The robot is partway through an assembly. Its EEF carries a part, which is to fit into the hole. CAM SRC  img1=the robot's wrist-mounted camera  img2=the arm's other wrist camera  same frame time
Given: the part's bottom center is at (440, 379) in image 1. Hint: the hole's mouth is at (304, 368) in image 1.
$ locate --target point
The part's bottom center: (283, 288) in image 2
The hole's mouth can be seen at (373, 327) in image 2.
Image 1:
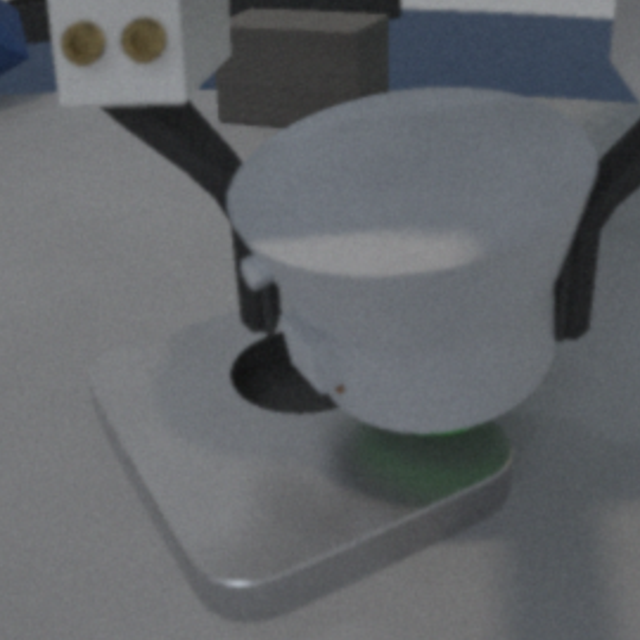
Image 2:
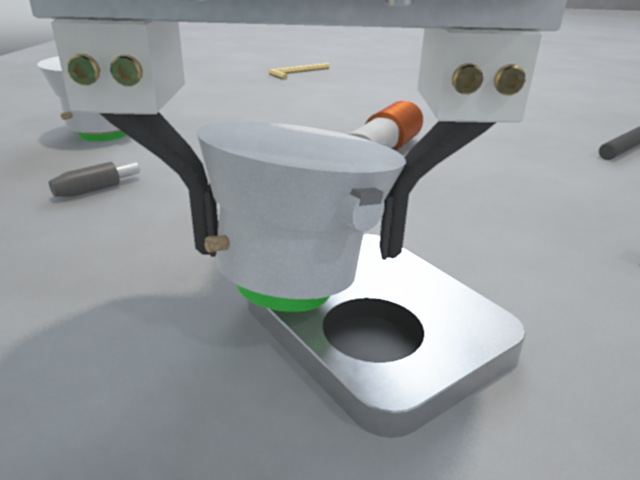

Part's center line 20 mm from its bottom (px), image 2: (293, 216)
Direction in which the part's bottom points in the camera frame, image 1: [0.10, 0.78, 0.62]
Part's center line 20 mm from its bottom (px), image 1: (425, 277)
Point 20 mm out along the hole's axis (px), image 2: (379, 259)
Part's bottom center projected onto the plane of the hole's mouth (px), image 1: (439, 404)
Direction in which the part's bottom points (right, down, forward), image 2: [-0.14, 0.92, 0.36]
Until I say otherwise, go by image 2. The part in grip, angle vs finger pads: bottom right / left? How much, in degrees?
7° left
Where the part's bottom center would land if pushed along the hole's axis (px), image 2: (283, 303)
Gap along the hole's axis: 5.0 mm
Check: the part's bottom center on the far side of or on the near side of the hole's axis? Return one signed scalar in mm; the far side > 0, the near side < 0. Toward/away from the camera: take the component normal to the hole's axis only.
+8.4
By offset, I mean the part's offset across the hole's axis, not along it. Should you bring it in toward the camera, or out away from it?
In toward the camera
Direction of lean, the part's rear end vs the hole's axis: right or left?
Right
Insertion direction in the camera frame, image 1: [-0.02, 0.86, 0.51]
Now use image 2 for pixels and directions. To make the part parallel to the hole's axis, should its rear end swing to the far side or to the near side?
Near side
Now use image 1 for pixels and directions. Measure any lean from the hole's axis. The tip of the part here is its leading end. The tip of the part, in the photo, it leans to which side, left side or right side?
right
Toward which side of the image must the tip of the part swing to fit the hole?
Left
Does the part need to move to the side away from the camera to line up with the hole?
Yes
